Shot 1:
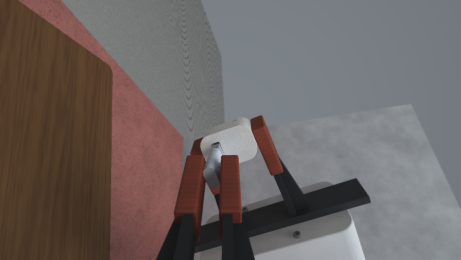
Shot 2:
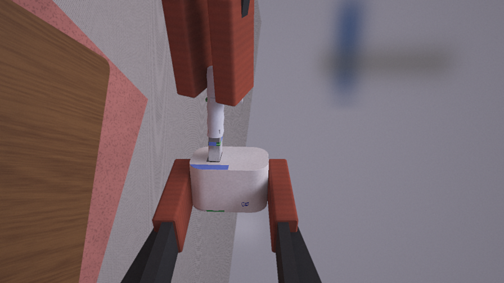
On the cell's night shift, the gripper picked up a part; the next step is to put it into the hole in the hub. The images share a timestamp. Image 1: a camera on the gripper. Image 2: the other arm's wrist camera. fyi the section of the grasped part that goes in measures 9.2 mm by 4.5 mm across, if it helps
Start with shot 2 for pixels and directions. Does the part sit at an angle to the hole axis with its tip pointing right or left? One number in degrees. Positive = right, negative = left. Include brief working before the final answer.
Tip at (215, 156)
20 mm back along its center line: (215, 108)
If it were straight, that would be at (213, 108)
The difference has a component of 2.3 px right
At about 2.69 px/mm, that's 2.3 / 2.69 = 0.9 mm
Its rear end leans asin(0.9 / 20) = 3° that way, so its tip points left
So: -3
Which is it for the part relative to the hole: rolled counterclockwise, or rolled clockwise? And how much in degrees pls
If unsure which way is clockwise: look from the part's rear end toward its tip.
1° counterclockwise
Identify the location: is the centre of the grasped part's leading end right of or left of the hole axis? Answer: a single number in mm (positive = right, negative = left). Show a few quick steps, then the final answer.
Tip at (215, 156), hole at (214, 156)
Gap along the axis ≈ 0.3 mm
Pushed straight in, it lands at (215, 157)
Its miss has a component of 0.8 px right
Scale that way ≈ 2.51 px/mm
Offset = 0.8 / 2.51 = 0.3 mm
So: 0.3
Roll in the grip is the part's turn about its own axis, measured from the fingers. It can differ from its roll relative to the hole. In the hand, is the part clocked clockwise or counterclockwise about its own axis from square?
Counterclockwise
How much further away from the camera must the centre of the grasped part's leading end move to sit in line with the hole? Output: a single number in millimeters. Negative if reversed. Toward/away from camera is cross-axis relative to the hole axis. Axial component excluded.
0.6
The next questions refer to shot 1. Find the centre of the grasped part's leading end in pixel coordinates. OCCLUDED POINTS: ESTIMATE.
(218, 151)
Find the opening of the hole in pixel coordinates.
(217, 150)
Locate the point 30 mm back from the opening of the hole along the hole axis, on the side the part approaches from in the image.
(209, 174)
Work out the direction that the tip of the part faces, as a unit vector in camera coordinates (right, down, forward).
[0.06, -0.23, 0.97]
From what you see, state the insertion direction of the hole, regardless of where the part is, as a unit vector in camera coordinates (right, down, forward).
[0.09, -0.26, 0.96]
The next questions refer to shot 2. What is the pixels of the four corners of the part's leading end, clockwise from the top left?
(211, 151), (221, 152), (219, 161), (208, 160)
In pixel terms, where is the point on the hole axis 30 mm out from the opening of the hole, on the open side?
(211, 82)
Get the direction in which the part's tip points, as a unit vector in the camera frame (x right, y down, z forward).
[-0.05, 0.94, 0.35]
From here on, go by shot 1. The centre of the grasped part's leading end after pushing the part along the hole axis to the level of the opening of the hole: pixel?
(218, 151)
